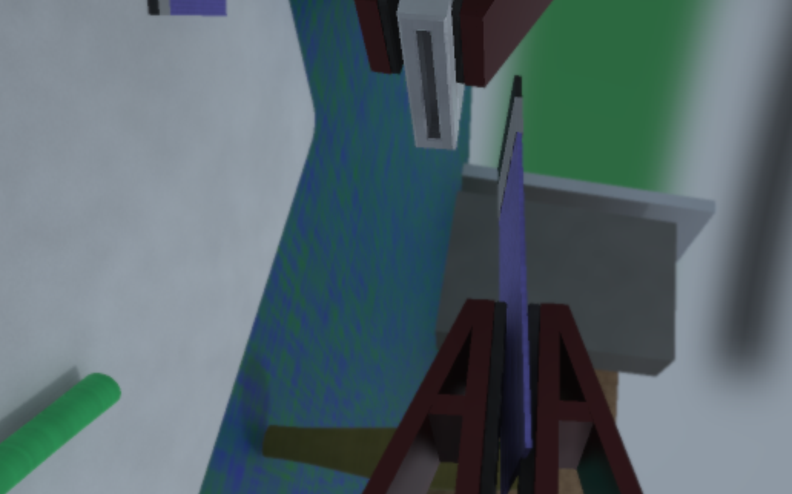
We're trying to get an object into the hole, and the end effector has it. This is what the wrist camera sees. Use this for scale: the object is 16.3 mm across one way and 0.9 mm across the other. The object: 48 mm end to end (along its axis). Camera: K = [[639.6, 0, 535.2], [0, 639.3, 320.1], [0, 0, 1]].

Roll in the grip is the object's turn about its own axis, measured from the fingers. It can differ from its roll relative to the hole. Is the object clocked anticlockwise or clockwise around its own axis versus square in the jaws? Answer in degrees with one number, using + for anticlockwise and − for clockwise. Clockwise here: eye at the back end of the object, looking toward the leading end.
-7
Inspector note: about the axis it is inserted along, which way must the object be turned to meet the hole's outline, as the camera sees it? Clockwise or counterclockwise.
counterclockwise
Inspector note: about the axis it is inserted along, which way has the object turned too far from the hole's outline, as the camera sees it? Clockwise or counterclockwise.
clockwise
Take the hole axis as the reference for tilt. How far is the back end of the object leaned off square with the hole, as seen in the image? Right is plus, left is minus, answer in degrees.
4°
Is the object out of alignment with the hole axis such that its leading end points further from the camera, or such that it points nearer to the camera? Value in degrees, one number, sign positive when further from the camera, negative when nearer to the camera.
+1
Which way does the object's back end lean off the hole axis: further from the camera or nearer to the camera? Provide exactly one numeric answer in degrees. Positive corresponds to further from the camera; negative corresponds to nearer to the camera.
-1
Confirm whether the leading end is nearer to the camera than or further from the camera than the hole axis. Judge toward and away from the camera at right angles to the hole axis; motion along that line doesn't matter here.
Further
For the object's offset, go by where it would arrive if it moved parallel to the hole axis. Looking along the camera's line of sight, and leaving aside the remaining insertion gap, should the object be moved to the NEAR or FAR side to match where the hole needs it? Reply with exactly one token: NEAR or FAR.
NEAR
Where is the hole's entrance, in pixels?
(429, 90)
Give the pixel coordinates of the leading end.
(508, 125)
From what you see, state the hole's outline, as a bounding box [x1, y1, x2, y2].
[415, 31, 440, 140]
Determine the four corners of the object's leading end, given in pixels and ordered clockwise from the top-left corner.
(514, 74), (521, 75), (503, 168), (497, 167)
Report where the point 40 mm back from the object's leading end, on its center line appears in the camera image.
(513, 397)
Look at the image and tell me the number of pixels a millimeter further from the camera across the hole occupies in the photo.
6.1
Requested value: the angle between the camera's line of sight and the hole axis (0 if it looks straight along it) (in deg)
41°
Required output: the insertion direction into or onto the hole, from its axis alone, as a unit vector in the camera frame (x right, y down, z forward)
[0.03, -0.86, 0.51]
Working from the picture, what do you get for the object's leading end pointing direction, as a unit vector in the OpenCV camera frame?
[-0.03, -0.86, 0.51]
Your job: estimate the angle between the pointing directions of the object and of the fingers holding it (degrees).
4°
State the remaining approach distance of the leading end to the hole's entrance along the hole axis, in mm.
1 mm
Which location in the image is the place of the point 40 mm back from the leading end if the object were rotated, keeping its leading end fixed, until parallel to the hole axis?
(487, 397)
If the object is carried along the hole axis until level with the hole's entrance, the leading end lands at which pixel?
(509, 120)
